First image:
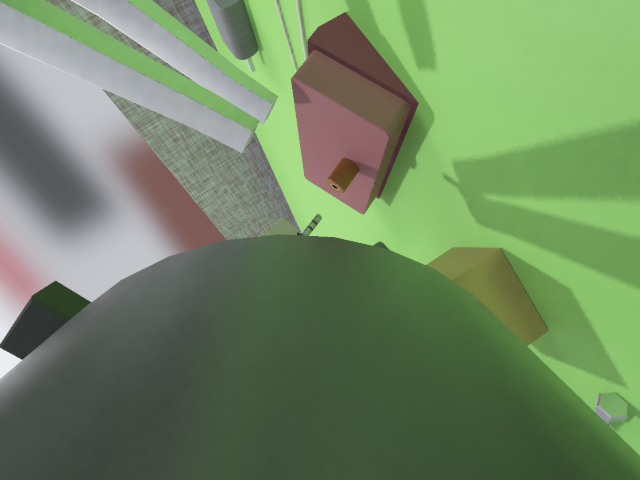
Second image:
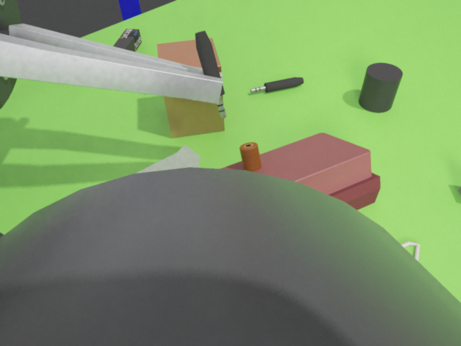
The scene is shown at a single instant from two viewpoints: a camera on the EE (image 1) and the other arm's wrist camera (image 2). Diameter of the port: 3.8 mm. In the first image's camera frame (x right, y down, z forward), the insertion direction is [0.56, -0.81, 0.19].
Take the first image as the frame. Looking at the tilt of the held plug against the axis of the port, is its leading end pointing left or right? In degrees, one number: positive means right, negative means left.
2
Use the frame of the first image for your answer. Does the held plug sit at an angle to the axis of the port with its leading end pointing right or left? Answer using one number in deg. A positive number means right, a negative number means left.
2
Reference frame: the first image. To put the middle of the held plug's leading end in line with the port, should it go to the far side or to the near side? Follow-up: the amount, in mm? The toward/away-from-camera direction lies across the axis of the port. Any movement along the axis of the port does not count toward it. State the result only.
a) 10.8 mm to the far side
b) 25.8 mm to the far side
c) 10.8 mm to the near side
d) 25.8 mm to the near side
a
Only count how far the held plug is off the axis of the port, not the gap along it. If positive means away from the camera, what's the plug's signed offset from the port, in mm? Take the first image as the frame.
-10.8 mm
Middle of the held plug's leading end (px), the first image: (319, 215)
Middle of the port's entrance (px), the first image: (334, 186)
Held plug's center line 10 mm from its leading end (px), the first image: (307, 231)
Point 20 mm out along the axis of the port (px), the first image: (313, 217)
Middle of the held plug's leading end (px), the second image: (223, 117)
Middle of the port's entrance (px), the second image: (248, 145)
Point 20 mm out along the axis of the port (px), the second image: (242, 114)
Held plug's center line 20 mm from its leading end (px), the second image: (214, 84)
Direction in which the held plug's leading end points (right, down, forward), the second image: [0.25, 0.85, 0.46]
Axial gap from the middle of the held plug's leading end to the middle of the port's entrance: 20.1 mm
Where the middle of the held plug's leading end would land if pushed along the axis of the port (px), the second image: (230, 149)
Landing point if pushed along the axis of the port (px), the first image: (342, 183)
